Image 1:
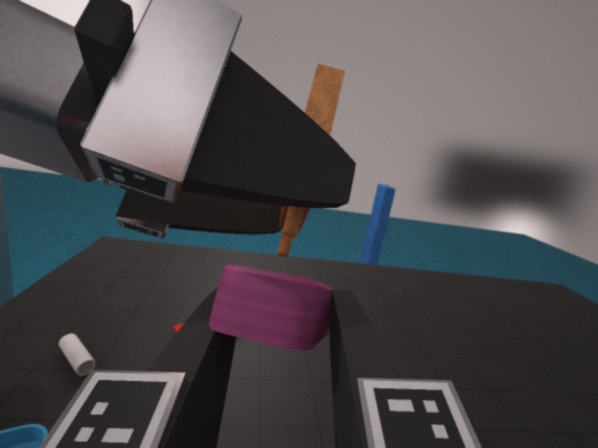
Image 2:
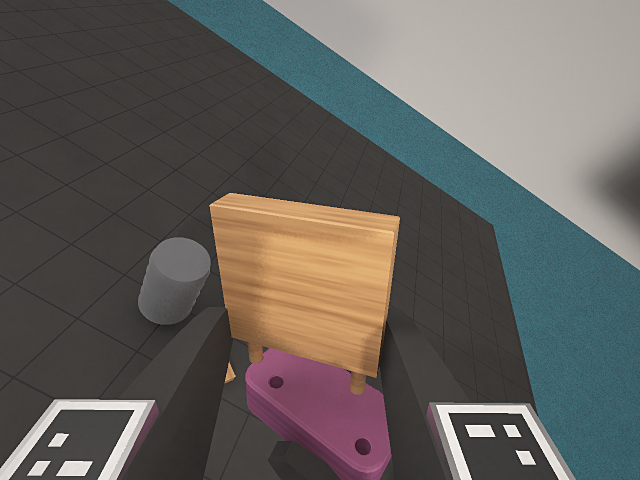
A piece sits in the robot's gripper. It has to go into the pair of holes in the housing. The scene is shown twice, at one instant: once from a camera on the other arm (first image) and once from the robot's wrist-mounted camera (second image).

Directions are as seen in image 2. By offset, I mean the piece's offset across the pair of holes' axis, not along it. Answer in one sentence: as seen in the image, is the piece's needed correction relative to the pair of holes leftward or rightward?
Its needed correction is rightward.
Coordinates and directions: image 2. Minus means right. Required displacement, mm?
-5.0 mm
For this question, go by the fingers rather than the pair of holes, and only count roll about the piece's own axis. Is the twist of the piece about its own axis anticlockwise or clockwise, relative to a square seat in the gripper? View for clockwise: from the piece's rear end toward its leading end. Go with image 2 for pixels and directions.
clockwise
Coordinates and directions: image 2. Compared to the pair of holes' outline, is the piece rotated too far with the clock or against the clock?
against
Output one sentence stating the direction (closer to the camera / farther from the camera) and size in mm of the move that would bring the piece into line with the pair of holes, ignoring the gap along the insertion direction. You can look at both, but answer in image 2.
Move it 5.7 mm closer to the camera.
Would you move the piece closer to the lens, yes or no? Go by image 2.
Yes
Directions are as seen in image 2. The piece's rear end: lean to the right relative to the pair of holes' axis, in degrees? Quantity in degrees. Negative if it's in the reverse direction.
-4
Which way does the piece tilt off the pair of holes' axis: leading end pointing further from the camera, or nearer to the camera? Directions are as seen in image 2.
nearer
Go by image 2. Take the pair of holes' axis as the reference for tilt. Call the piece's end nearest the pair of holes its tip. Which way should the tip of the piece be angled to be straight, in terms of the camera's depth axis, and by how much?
Away from the camera, 4°
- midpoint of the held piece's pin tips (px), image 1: (285, 247)
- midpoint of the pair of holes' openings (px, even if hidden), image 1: (267, 273)
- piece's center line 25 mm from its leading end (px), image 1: (301, 181)
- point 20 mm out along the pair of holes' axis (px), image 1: (280, 213)
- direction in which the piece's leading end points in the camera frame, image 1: [-0.22, 0.93, -0.29]
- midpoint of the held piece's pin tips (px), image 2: (304, 373)
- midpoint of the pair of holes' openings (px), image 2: (316, 411)
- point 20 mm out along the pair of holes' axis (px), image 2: (321, 371)
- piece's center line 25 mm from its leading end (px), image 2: (303, 312)
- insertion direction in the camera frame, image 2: [-0.08, 0.85, 0.53]
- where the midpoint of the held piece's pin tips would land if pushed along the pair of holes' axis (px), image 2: (303, 393)
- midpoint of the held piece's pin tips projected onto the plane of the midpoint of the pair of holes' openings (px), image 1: (279, 276)
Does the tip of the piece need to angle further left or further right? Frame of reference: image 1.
Further right
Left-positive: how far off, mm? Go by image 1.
-4.1 mm
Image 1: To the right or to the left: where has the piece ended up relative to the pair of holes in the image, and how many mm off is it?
To the right, 4.1 mm
